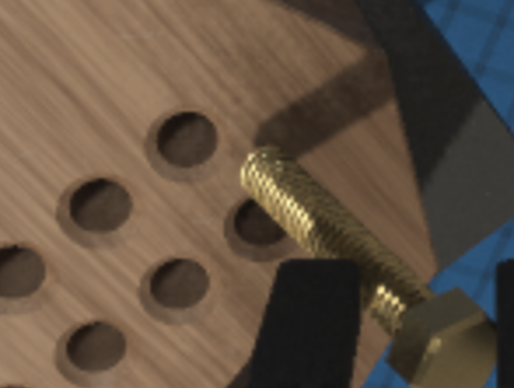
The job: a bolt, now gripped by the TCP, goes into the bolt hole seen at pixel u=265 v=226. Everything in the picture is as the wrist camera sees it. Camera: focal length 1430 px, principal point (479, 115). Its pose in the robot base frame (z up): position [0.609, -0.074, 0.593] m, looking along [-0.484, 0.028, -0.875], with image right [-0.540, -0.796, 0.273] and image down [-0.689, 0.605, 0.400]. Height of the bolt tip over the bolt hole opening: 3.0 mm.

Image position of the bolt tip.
(263, 168)
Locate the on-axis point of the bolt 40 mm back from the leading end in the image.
(420, 322)
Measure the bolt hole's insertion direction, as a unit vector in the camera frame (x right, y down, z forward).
[-0.27, -0.40, 0.87]
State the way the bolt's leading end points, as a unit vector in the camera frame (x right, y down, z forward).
[-0.59, -0.45, 0.67]
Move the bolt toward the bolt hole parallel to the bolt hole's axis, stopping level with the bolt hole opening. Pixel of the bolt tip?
(260, 159)
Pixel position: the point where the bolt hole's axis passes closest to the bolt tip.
(268, 235)
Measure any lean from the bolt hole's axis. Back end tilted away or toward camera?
away
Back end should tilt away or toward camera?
toward
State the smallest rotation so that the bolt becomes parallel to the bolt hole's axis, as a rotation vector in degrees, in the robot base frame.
[-12, 18, 0]
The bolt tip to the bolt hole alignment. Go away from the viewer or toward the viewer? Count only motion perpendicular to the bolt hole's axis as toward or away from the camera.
Away
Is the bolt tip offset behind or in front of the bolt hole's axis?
In front
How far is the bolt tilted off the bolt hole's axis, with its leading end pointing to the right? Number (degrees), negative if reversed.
-18
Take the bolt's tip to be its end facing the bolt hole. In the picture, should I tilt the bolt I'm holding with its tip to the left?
No
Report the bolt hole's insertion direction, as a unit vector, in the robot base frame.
[0.00, 0.00, -1.00]
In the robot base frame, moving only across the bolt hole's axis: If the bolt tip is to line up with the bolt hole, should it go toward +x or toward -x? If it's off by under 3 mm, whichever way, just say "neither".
-x
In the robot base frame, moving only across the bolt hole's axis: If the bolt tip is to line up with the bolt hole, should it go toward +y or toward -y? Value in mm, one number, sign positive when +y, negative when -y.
6
